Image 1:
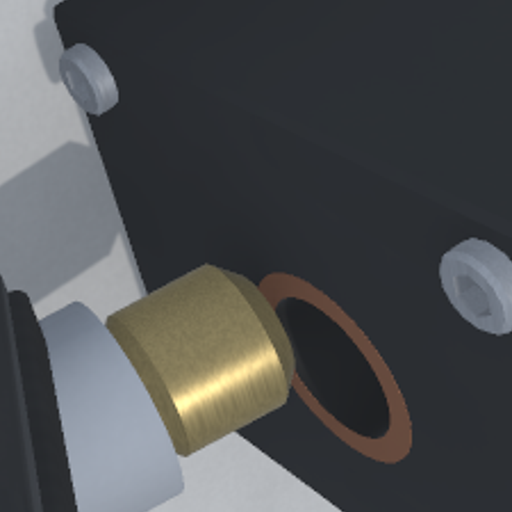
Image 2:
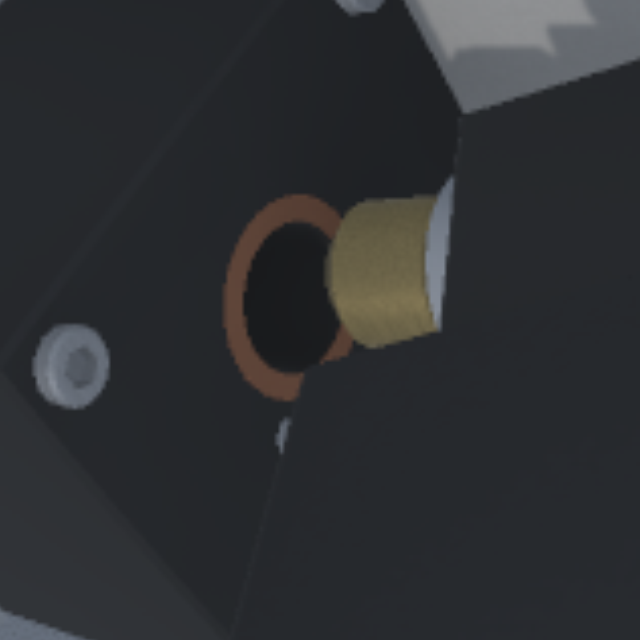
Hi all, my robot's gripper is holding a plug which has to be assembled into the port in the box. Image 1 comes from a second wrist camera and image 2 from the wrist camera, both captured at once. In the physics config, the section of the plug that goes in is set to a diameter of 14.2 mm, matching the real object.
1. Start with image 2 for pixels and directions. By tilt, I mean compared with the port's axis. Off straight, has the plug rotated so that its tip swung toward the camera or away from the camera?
Toward the camera
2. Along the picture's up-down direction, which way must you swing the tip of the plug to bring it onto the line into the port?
Upward
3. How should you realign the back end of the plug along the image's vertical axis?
Tilt it down
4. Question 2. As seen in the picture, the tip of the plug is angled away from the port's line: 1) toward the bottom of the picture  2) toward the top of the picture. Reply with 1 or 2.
1
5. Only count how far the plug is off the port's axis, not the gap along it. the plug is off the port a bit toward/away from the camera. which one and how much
away, 6 mm
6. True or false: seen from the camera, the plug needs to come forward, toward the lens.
True
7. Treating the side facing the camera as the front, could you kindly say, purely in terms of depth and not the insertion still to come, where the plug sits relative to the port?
Behind it
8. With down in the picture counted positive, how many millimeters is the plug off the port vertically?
-3 mm
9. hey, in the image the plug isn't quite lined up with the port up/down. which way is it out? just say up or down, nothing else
up
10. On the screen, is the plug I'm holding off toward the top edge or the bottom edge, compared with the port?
top
